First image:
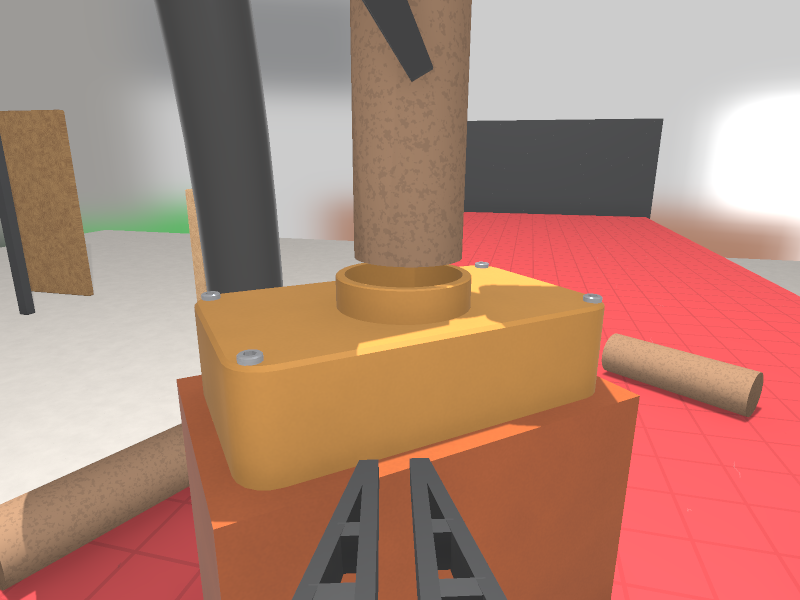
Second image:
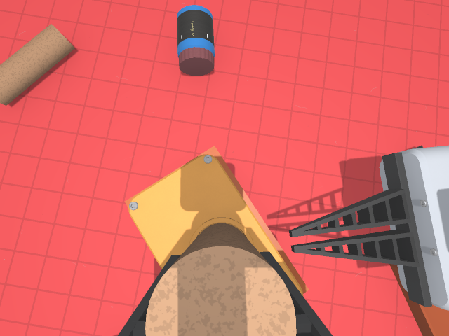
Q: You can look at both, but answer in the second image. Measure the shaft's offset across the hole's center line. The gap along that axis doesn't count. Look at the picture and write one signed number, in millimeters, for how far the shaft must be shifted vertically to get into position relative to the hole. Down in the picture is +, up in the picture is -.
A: +1 mm
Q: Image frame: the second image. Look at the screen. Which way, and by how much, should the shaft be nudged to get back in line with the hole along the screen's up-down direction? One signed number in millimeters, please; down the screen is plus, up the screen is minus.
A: +1 mm
